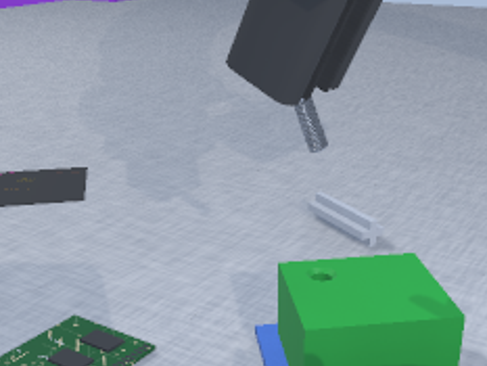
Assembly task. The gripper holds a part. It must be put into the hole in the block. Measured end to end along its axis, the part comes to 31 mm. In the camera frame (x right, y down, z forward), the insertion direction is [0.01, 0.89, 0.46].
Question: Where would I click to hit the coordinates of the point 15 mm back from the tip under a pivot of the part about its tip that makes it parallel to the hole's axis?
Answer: (320, 95)
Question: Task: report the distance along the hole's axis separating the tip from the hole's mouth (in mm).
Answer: 39.1 mm
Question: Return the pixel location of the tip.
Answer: (319, 148)
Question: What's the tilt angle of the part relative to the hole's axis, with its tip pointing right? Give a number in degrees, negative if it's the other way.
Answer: 19.7
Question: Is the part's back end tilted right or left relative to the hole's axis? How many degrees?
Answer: Left, 19.7°
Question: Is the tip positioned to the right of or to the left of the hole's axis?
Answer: Left
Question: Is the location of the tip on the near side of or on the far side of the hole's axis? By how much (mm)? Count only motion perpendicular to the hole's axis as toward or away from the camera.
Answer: Far side, 1.8 mm
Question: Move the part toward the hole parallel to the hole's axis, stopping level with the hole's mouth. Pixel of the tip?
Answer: (315, 271)
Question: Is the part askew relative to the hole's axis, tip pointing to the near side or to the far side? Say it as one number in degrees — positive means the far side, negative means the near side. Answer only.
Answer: 6.0
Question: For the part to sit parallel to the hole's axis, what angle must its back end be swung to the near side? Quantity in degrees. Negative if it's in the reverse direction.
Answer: -6.0
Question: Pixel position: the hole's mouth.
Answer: (321, 273)
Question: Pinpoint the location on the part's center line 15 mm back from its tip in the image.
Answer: (301, 99)
